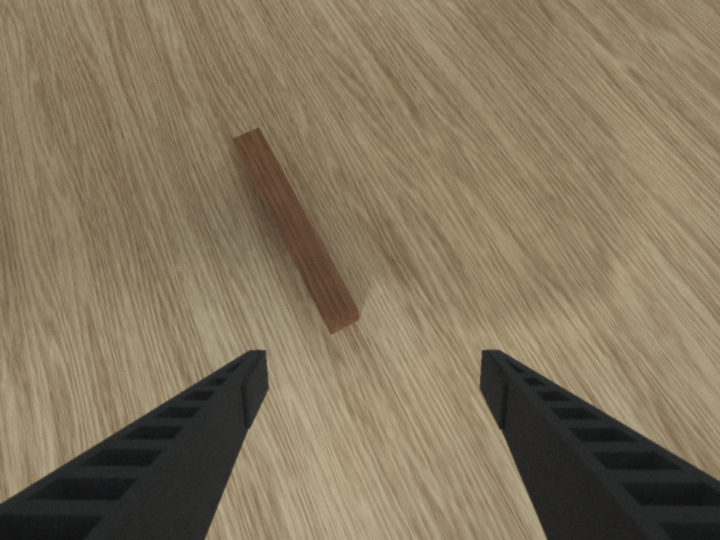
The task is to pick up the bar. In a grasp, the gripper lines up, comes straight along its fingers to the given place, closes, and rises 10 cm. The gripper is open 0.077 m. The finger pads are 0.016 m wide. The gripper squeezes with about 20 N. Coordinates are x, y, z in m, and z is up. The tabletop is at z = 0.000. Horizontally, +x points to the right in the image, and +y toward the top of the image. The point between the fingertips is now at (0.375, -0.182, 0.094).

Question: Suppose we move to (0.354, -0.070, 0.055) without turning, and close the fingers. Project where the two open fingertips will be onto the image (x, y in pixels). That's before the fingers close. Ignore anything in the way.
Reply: (264, 172) and (403, 169)

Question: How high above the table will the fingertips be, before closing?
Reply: 0.055 m

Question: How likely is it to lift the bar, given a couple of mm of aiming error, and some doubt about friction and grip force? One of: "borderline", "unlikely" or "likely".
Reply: unlikely
